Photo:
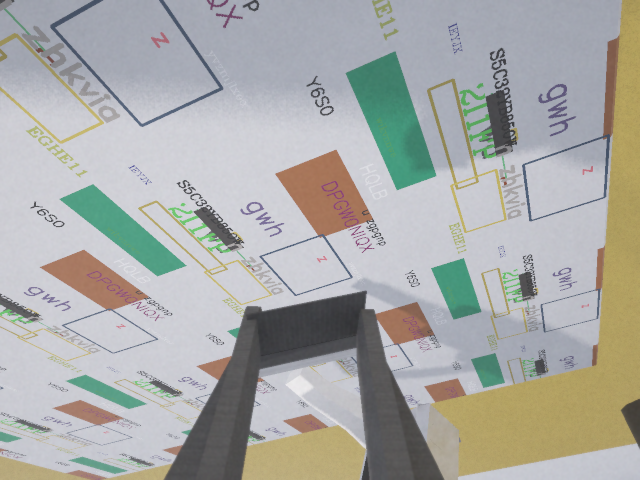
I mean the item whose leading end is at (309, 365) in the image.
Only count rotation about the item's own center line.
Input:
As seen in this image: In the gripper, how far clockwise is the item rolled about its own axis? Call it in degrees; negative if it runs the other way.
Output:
-15
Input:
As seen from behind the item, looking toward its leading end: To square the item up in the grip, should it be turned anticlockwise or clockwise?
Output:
Clockwise
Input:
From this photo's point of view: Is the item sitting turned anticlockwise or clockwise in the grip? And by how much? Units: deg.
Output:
Anticlockwise, 15°
